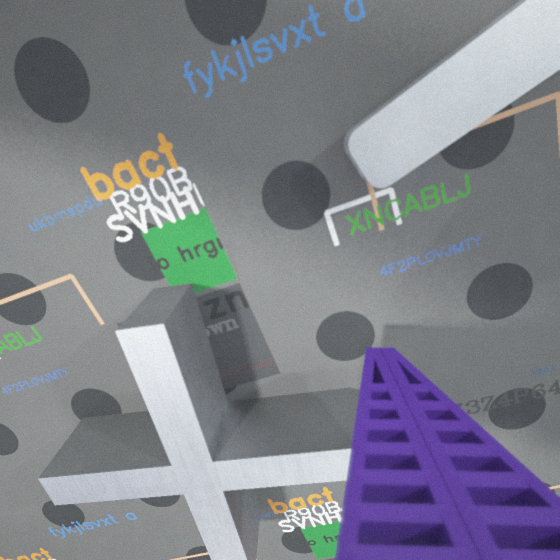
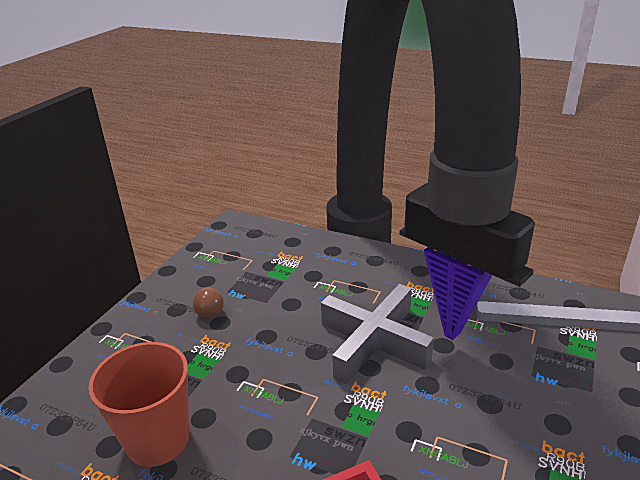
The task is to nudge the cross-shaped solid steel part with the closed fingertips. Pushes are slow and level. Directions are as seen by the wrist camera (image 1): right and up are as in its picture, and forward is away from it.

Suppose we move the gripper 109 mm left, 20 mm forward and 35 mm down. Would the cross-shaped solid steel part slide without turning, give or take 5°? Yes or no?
No

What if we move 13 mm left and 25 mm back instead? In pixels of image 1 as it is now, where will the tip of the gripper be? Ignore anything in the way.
(353, 387)

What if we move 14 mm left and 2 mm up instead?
(337, 358)

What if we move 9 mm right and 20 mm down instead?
(405, 425)

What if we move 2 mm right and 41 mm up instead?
(383, 242)
